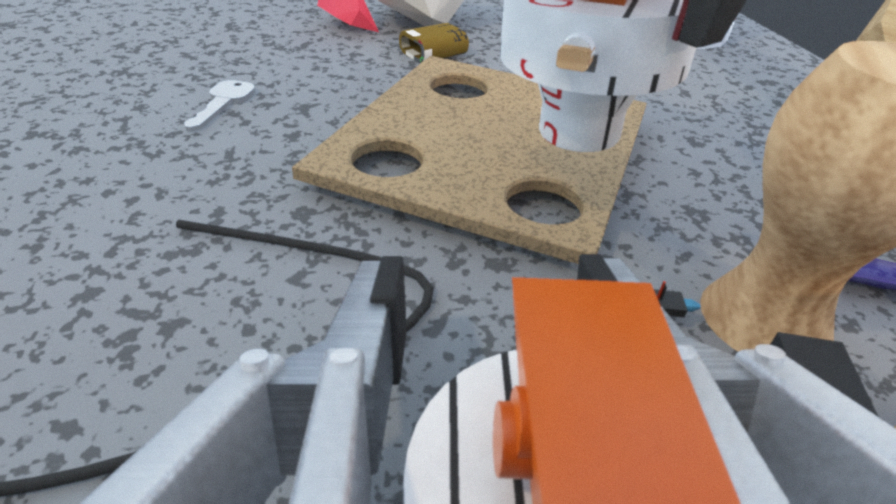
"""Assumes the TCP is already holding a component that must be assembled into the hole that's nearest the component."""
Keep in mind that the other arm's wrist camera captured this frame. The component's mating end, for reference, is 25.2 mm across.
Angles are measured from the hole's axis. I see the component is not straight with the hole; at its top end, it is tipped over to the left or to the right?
It is tipped to the left.

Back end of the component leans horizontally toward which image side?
Left

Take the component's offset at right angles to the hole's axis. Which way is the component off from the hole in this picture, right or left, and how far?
Right, 6 mm

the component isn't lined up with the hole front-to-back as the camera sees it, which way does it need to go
back, away from the camera
